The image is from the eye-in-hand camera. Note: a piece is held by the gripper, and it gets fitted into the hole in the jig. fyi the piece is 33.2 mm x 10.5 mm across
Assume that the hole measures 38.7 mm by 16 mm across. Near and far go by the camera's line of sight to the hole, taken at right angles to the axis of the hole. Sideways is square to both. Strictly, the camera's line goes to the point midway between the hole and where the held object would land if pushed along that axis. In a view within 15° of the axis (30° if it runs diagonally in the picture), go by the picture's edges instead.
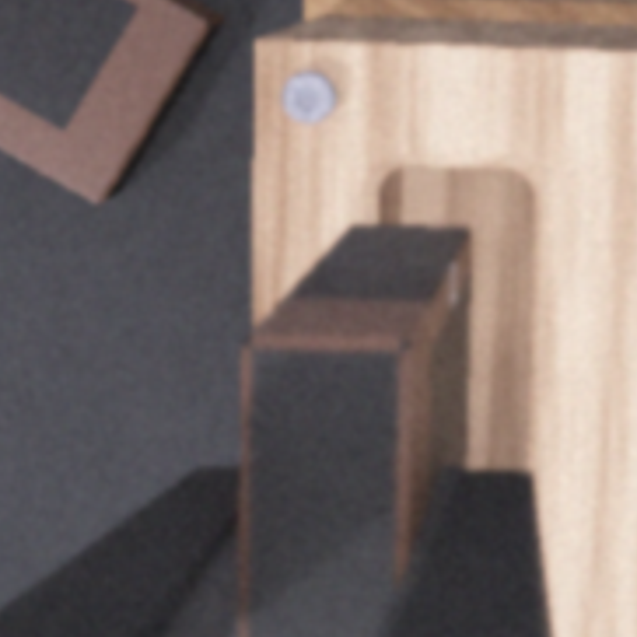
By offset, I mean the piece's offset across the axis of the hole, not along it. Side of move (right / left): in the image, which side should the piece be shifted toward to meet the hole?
Right

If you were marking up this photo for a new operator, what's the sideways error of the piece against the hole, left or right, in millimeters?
Left, 1 mm

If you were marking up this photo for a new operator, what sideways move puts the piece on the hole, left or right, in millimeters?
Right, 1 mm

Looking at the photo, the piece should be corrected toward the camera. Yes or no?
No

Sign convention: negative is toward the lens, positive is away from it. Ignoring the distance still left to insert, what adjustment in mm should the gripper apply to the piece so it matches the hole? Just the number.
2
